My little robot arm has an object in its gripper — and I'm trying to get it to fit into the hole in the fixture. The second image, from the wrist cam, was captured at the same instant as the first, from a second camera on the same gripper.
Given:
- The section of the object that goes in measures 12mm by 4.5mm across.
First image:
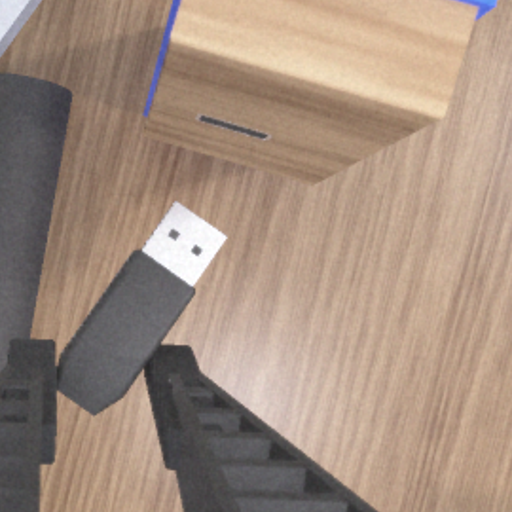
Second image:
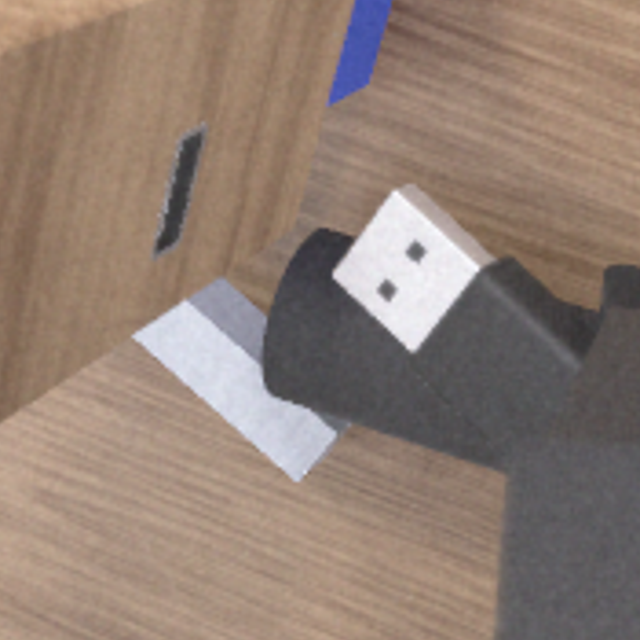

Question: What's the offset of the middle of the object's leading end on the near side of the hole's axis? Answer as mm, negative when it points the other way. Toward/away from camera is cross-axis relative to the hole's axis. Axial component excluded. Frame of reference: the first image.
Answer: -10.1
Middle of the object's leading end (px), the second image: [371, 228]
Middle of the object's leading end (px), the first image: [199, 220]
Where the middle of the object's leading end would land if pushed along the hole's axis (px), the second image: [227, 165]
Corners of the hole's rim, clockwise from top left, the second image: [180, 141], [204, 128], [178, 240], [153, 255]
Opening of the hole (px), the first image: [233, 127]
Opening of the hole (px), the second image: [179, 192]
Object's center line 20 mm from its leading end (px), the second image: [514, 362]
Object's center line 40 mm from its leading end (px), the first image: [80, 390]
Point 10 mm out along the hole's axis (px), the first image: [216, 180]
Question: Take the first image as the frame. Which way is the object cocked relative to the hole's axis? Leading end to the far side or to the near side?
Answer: Far side
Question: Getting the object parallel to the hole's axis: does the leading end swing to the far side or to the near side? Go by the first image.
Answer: Near side
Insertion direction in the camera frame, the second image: [-0.90, -0.40, 0.18]
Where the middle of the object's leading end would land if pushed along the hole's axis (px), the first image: [225, 136]
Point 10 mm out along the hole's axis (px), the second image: [268, 231]
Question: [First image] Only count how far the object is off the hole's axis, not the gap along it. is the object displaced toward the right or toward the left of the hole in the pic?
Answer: toward the left
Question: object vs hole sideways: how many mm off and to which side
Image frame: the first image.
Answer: 0.8 mm, left
